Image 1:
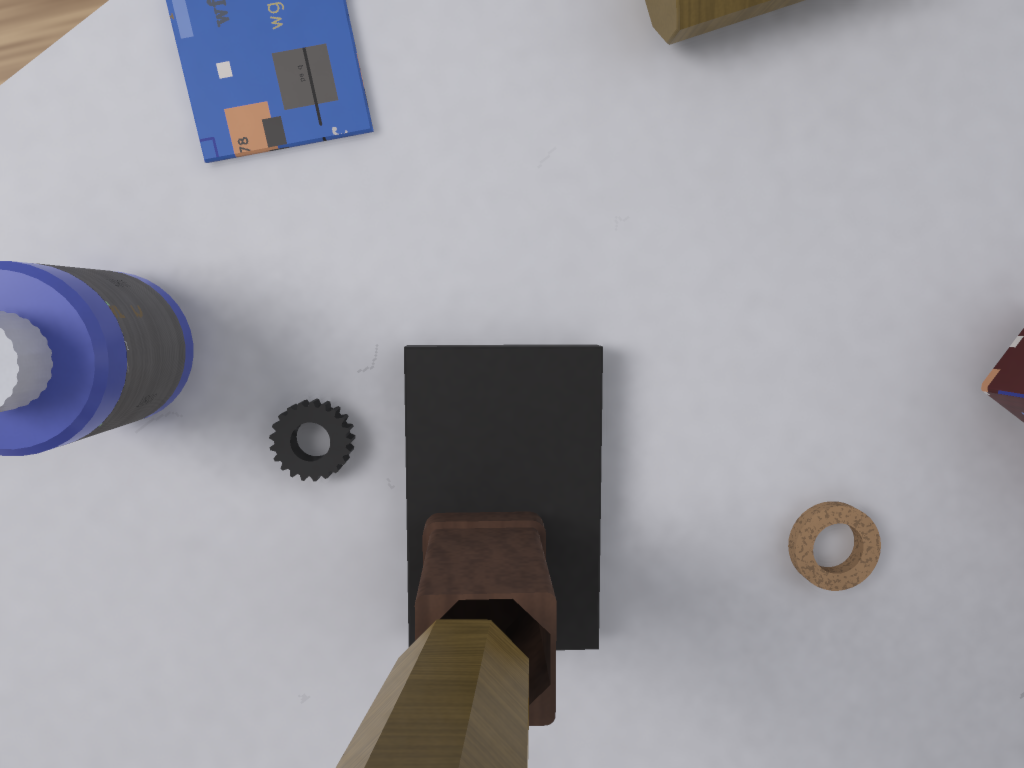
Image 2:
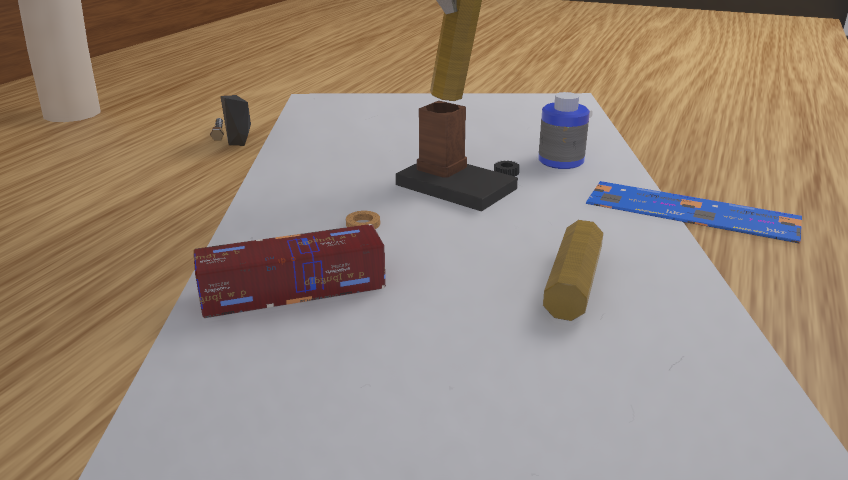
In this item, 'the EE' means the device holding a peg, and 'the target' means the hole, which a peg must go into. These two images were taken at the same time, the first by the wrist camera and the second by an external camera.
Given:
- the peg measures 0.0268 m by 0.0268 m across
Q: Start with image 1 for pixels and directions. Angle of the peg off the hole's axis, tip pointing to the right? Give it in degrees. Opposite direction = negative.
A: 4
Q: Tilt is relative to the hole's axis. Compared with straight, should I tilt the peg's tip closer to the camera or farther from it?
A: Closer to the camera.
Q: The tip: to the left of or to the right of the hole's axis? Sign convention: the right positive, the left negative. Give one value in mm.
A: -4.7
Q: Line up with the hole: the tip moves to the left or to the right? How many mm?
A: 4.7 mm right
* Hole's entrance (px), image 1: (486, 661)
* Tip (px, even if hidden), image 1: (463, 684)
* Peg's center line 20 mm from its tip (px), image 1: (452, 725)
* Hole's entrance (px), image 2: (442, 107)
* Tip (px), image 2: (445, 95)
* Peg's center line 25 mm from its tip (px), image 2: (451, 67)
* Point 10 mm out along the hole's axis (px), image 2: (442, 96)
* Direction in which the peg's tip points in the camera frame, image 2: [-0.17, 0.85, 0.49]
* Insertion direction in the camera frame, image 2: [0.00, 0.88, 0.47]
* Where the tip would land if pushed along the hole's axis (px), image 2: (445, 106)
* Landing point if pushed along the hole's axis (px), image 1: (464, 661)
